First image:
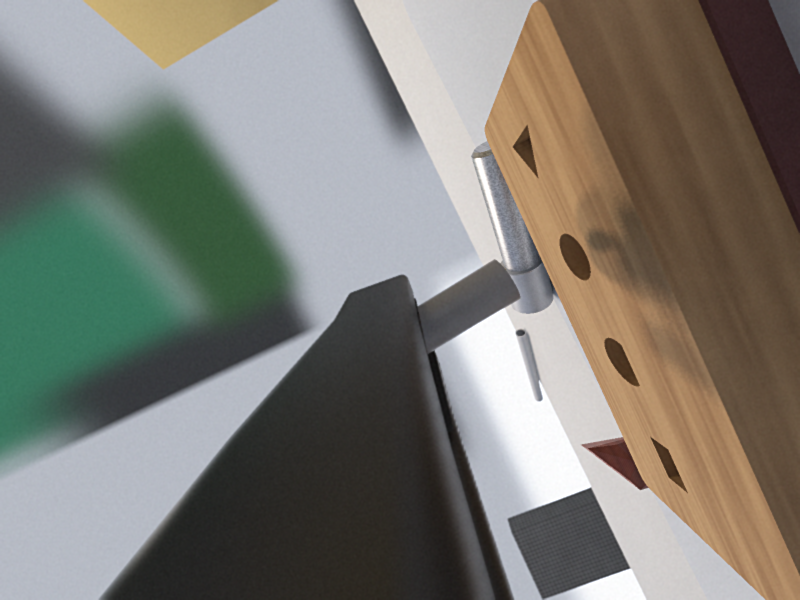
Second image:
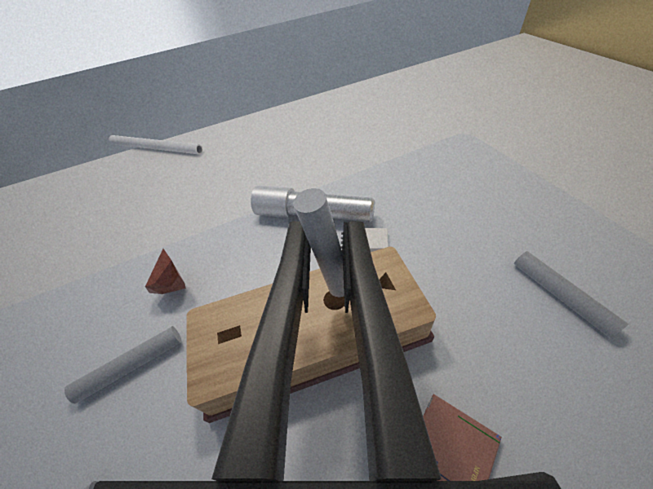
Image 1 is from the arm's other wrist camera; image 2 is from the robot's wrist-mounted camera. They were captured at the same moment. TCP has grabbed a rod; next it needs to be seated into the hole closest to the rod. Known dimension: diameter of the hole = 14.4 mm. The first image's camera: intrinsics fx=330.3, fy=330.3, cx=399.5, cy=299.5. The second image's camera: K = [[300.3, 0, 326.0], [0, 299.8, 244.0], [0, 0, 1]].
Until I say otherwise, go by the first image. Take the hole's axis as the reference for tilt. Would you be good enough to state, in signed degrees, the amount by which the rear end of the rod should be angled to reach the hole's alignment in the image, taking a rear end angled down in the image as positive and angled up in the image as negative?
-7°

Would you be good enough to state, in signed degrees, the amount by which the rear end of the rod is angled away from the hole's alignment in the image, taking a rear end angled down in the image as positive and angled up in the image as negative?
+7°

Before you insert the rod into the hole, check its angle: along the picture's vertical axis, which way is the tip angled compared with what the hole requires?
Up

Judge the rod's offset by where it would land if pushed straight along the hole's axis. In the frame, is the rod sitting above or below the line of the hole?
Above

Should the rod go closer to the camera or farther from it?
Farther
